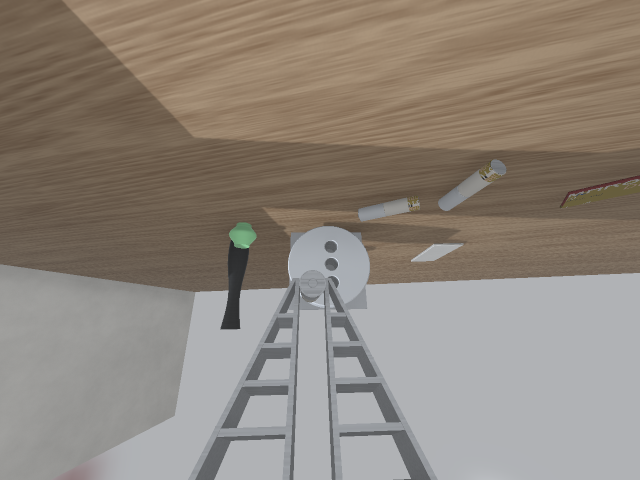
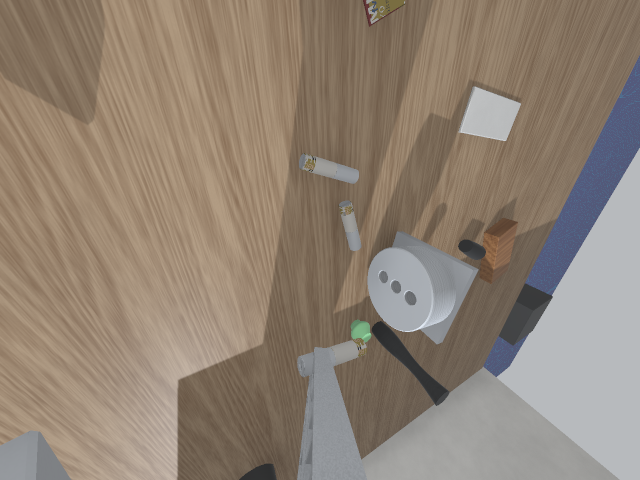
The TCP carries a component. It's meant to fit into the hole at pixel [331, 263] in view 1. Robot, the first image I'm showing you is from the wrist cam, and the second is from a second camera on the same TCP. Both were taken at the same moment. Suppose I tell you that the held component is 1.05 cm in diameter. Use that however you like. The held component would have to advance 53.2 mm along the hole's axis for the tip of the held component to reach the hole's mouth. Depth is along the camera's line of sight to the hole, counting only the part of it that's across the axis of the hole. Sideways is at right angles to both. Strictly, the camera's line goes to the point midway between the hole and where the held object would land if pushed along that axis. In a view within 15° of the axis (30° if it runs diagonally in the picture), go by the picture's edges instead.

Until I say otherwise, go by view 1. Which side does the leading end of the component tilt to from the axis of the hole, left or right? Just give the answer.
Left
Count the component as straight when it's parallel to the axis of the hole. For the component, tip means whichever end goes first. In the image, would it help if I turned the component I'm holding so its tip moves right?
Yes
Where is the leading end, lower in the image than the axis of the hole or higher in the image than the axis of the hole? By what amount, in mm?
Lower, 29.5 mm
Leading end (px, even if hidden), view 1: x=310, y=292
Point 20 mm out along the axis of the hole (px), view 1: x=333, y=257
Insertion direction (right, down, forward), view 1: [-0.03, 0.33, 0.94]
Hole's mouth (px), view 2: x=395, y=286
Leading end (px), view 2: x=361, y=346
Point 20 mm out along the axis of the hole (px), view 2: x=377, y=290
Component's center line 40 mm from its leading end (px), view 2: x=307, y=364
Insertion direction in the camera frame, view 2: [0.88, -0.03, 0.48]
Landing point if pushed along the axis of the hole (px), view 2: x=416, y=328
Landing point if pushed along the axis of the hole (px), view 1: x=310, y=299
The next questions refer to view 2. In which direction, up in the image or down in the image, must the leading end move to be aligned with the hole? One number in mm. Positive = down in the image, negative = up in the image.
-33.8
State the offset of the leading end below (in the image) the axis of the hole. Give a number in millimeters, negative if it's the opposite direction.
33.8
